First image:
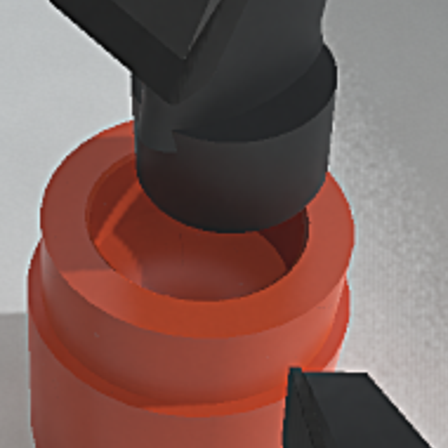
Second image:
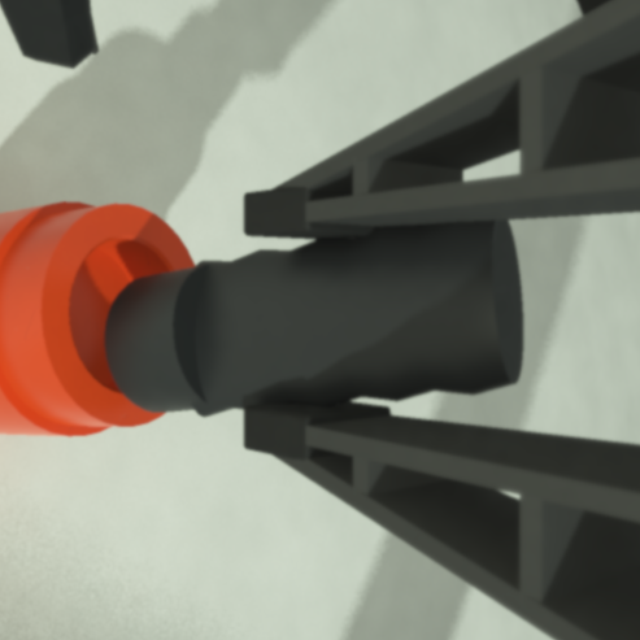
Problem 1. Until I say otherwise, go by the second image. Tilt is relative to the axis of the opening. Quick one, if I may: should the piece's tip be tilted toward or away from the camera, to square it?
Away
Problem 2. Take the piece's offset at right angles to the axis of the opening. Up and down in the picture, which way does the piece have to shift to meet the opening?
Up
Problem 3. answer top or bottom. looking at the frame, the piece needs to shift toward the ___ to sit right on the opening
top
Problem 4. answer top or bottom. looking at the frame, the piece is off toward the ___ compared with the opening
bottom
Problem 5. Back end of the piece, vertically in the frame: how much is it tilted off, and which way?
4°, up
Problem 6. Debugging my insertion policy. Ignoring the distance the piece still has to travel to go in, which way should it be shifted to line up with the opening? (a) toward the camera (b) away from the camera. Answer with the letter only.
b
